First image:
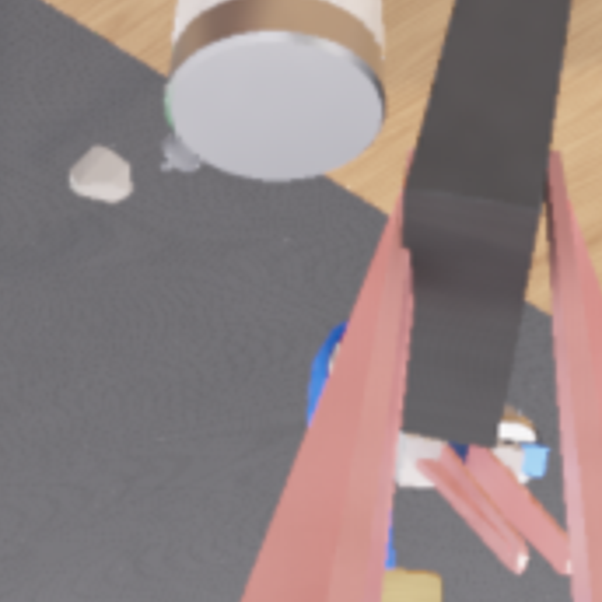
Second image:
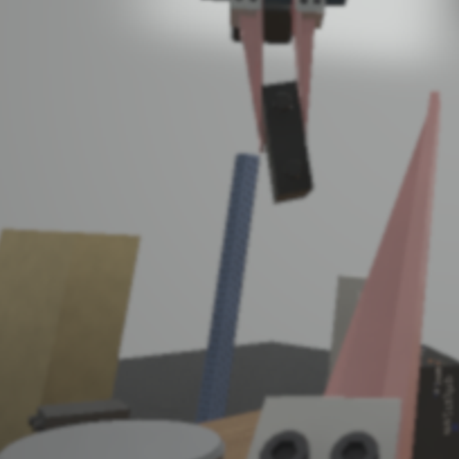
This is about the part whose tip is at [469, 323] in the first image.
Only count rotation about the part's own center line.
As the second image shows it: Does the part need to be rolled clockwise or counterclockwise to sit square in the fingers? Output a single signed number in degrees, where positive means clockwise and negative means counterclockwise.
8
